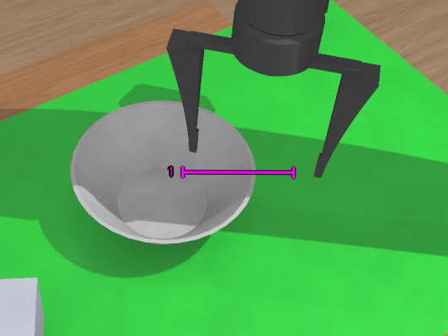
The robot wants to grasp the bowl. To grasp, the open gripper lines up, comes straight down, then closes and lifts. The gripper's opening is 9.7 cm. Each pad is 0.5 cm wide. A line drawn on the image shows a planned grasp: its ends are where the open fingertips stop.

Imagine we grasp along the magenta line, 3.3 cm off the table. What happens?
It swings in the fingers, since they grip too far from its center of mass.
